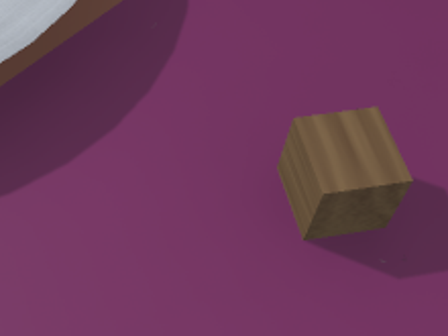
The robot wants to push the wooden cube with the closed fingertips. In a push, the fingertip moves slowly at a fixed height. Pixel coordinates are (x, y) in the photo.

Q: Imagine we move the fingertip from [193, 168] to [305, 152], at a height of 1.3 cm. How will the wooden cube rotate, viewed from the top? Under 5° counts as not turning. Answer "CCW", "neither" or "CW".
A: CW
